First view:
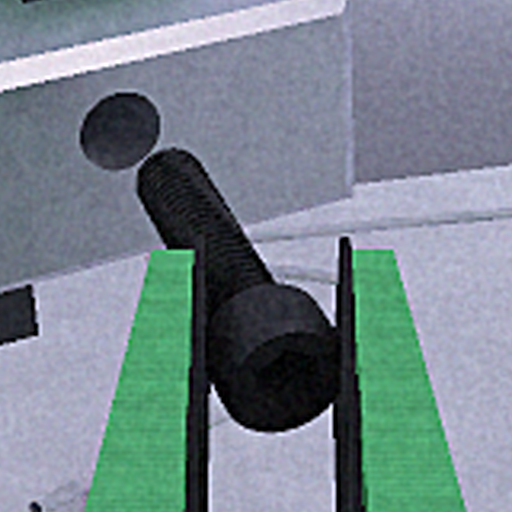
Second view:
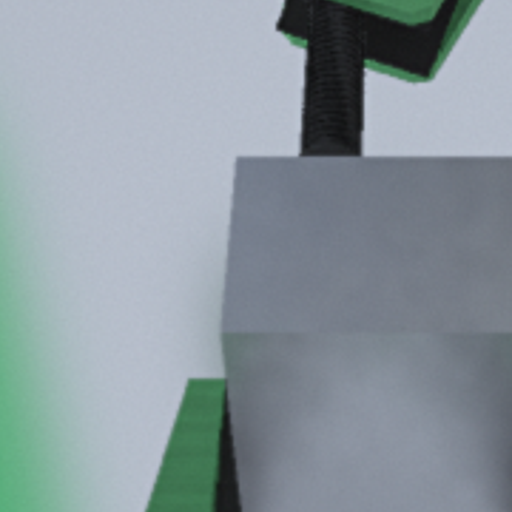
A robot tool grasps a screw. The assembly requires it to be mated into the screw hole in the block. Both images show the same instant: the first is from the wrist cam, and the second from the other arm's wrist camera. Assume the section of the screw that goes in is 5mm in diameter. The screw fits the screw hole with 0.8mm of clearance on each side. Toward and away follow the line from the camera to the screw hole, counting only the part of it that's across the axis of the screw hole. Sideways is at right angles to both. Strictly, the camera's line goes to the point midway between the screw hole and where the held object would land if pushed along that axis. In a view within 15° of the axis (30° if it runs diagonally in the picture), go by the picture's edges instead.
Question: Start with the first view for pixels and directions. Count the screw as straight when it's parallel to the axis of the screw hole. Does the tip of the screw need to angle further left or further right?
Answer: Further left

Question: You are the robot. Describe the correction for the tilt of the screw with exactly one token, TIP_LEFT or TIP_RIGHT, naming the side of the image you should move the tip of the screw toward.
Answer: TIP_LEFT

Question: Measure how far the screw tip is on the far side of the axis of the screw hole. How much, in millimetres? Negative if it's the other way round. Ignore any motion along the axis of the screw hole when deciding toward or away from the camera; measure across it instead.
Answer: -1

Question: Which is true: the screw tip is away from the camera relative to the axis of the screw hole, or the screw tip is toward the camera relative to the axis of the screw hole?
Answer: Toward
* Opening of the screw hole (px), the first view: (120, 131)
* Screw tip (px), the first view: (168, 177)
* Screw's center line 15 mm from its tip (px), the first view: (233, 289)
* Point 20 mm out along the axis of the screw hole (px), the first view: (226, 253)
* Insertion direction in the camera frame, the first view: [-0.40, -0.41, 0.82]
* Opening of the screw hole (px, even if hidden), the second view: (346, 271)
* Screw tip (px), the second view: (330, 165)
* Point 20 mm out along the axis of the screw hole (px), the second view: (348, 91)
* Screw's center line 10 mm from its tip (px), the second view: (334, 71)
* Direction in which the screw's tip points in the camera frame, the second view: [-0.02, 0.82, -0.57]
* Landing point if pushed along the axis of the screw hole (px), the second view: (327, 267)
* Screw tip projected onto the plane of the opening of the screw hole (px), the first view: (114, 117)

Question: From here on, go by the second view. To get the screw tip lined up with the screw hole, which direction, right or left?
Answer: Right

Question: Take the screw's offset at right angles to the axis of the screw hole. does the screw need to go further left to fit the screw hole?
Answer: no
